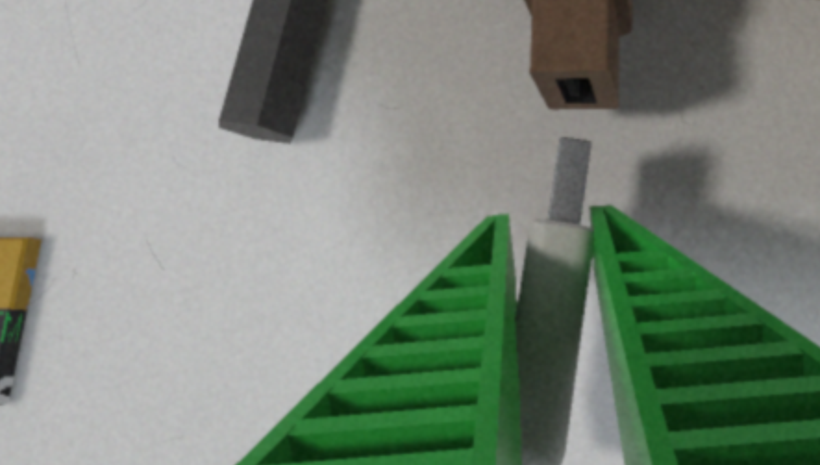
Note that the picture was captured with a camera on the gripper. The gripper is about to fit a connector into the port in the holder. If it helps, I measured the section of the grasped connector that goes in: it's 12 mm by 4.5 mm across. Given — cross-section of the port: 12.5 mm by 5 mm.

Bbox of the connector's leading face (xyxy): [559, 136, 592, 158]
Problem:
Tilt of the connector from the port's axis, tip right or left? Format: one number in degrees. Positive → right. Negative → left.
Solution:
+7
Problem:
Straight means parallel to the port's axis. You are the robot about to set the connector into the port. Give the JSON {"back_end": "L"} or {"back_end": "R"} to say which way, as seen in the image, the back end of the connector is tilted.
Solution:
{"back_end": "L"}
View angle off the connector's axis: 78 degrees
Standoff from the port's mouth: 8.5 mm
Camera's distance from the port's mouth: 12.2 cm
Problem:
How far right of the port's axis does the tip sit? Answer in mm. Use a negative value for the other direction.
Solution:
-0.1
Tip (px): x=575, y=147
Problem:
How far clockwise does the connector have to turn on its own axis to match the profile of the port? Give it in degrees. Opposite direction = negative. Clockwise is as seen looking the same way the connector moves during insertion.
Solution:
-8
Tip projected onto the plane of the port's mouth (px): x=576, y=91
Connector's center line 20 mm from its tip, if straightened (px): x=572, y=289
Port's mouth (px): x=576, y=91
